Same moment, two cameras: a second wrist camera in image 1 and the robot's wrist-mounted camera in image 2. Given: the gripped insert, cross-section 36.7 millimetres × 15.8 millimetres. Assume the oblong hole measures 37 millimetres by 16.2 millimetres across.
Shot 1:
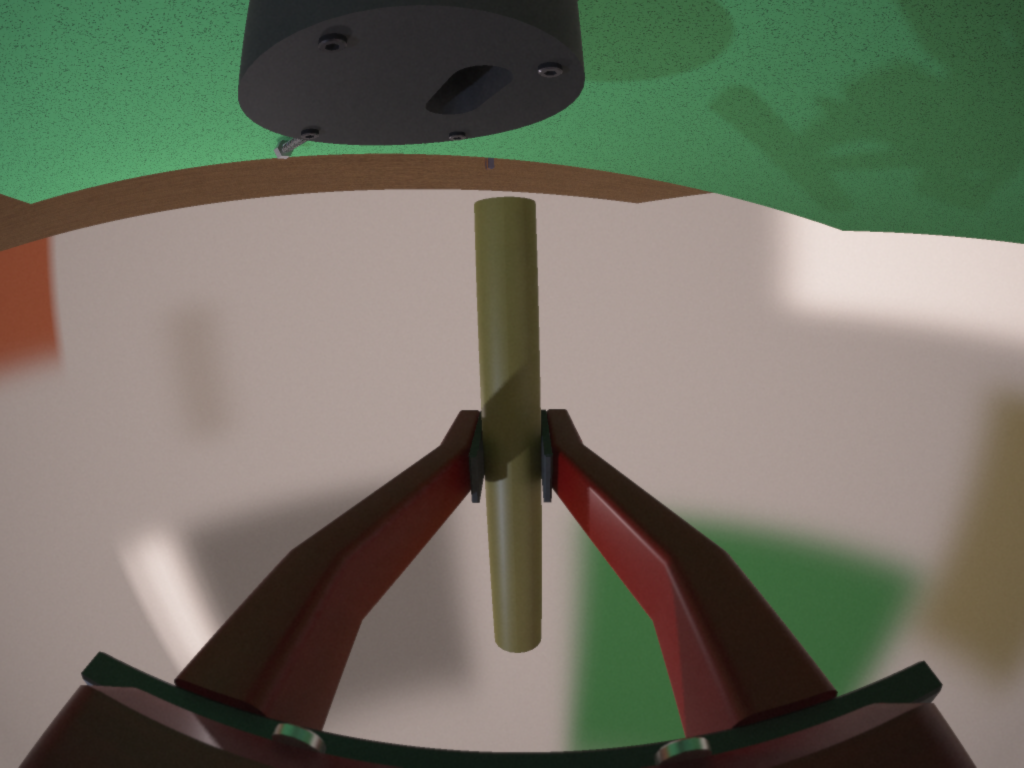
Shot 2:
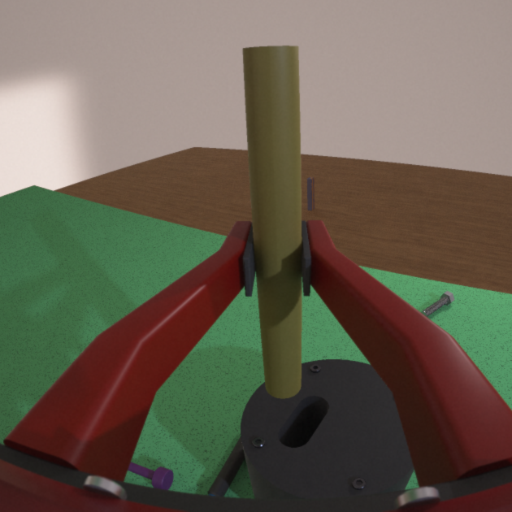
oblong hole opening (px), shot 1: (466, 92)
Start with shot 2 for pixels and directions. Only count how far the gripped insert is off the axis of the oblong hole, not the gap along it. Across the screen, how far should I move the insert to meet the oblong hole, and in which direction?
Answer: 9 mm to the right
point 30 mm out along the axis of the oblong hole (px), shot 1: (469, 193)
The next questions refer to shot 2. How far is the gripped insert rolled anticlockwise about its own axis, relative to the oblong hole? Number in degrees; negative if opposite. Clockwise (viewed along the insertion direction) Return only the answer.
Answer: 30
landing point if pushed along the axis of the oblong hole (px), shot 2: (285, 412)
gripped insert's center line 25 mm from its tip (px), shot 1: (508, 298)
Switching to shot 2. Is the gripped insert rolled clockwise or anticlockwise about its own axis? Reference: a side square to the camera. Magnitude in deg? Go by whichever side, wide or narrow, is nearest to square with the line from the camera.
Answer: 2 deg clockwise
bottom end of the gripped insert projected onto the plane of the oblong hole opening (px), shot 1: (501, 97)
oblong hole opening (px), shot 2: (304, 420)
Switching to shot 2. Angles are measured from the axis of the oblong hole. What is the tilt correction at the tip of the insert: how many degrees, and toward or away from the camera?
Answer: 3° toward the camera
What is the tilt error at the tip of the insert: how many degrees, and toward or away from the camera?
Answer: 3° away from the camera
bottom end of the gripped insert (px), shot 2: (283, 367)
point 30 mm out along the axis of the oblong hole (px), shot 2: (304, 382)
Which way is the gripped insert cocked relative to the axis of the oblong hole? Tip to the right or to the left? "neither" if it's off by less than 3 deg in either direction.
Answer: neither
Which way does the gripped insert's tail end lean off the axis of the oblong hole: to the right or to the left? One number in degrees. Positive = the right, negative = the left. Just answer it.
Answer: 1
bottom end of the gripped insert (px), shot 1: (506, 210)
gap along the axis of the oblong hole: 35 mm
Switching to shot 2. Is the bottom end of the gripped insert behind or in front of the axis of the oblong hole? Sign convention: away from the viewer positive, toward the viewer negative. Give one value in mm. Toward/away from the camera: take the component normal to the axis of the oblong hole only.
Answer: 6
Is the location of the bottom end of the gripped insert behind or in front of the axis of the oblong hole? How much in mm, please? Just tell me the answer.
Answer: 6 mm behind
